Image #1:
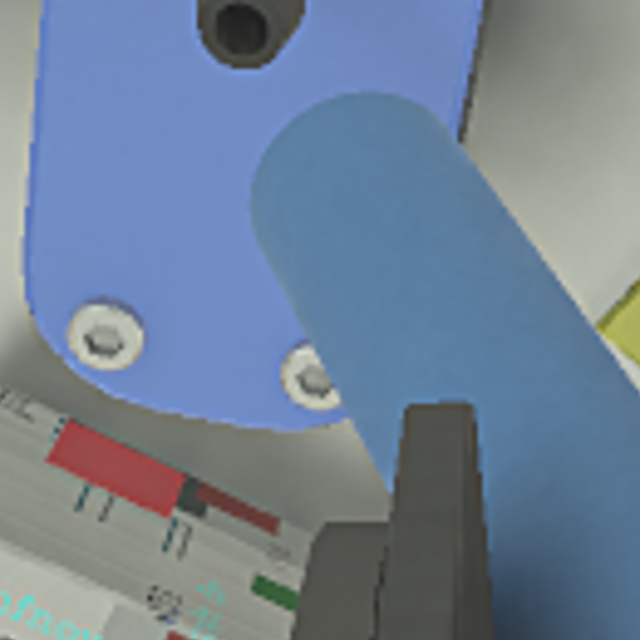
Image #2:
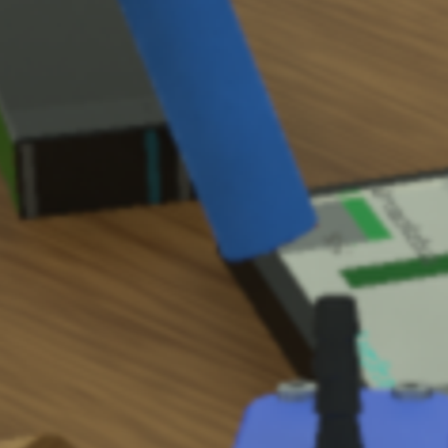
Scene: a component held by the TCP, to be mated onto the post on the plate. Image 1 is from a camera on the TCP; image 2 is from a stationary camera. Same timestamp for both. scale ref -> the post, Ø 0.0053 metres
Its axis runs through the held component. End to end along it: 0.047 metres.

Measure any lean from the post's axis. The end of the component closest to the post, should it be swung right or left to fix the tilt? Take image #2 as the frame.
It should be swung left.
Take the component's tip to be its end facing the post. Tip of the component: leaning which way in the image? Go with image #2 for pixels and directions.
Right
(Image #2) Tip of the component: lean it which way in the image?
Left
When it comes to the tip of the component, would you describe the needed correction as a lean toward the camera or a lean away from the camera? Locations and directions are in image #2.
Toward
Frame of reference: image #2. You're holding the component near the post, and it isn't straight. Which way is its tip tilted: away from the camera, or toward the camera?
away
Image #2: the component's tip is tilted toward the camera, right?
no
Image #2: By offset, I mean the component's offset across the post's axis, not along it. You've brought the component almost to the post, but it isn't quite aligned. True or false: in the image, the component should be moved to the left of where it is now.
False
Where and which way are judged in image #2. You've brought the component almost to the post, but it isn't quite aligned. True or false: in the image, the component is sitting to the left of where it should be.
True
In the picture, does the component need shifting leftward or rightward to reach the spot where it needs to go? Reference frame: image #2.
It needs shifting rightward.
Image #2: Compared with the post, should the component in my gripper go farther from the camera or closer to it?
It should go closer to the camera.
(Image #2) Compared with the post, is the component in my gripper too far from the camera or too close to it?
It's too far from the camera.
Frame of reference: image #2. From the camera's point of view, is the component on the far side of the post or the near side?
The far side
